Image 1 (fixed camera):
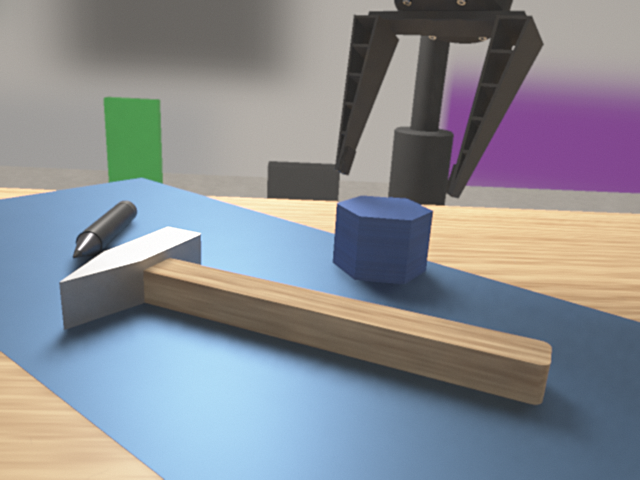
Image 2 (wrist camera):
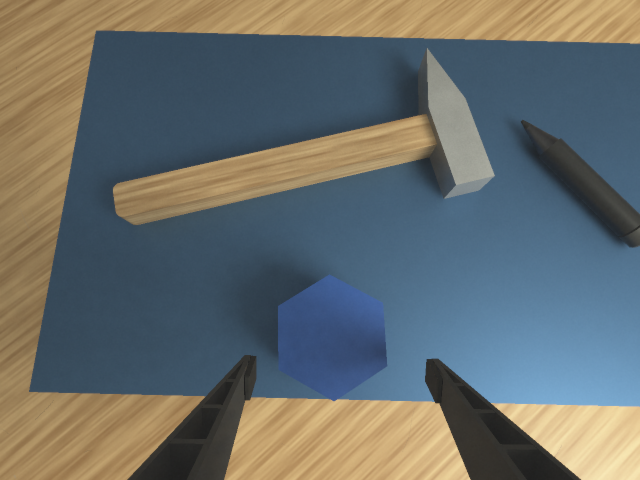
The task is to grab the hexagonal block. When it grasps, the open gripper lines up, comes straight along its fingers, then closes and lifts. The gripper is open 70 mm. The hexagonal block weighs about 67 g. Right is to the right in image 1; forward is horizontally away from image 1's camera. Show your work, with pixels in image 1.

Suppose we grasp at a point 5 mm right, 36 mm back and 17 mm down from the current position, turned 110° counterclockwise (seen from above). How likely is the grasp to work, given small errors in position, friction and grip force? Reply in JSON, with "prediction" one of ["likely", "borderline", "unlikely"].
Open fingertips: [395, 249] and [417, 214]
Their height above the table: 31 mm
Way in: a finger hits the hexagonal block at [405, 201].
Answer: {"prediction": "unlikely"}
